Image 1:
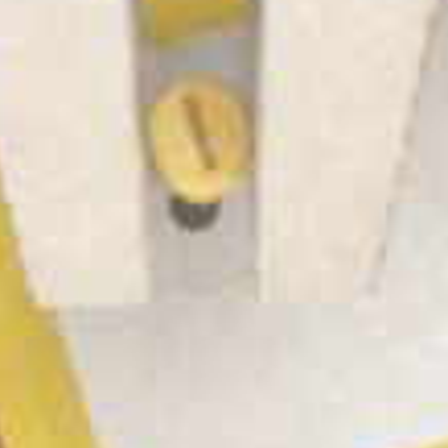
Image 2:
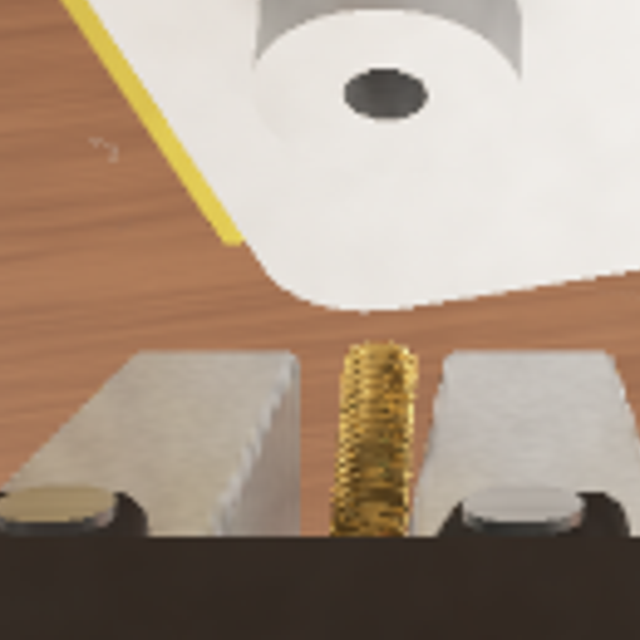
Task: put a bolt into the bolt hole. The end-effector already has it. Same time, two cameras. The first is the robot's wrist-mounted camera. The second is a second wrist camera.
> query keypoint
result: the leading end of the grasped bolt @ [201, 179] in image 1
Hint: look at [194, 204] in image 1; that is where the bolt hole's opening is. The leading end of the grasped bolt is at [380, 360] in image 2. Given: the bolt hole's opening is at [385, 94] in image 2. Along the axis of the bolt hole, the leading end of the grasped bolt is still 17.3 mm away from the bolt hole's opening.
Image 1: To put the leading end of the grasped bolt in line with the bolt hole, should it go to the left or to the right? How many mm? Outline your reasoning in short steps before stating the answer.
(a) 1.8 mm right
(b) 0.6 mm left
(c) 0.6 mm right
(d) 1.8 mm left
Tip at [201, 179], bolt hole at [194, 204]
Gap along the axis ≈ 17.3 mm
Pushed straight in, it lands at [200, 207]
Its miss has a component of 6.5 px to the right
Scale that way ≈ 10.37 px/mm
Offset = 6.5 / 10.37 = 0.6 mm
Answer: b
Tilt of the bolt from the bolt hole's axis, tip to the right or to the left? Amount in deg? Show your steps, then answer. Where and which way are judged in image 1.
Tip at [201, 179]
20 mm back along its center line: [199, 134]
If it were straight, that would be at [201, 134]
The difference has a component of 2.4 px to the left
At about 14.59 px/mm, that's 2.4 / 14.59 = 0.2 mm
Its tail end leans asin(0.2 / 20) = 1° that way, so its tip points to the right
Answer: Right, 1 degree
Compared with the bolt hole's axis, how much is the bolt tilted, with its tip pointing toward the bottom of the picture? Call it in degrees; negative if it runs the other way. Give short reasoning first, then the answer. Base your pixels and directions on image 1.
Tip at [201, 179]
20 mm back along its center line: [199, 134]
If it were straight, that would be at [201, 134]
The difference has a component of 0.9 px toward the top of the picture
At about 15.65 px/mm, that's 0.9 / 15.65 = 0.1 mm
Its tail end leans asin(0.1 / 20) = 0° that way
Answer: 0
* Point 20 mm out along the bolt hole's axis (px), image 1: [193, 171]
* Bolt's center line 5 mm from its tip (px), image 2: [374, 445]
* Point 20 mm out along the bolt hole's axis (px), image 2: [365, 402]
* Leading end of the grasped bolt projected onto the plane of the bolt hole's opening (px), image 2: [396, 97]
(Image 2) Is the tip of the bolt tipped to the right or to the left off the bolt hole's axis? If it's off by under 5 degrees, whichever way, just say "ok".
ok
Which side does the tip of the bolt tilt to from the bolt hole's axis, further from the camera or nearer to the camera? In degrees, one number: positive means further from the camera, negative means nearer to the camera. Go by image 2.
0
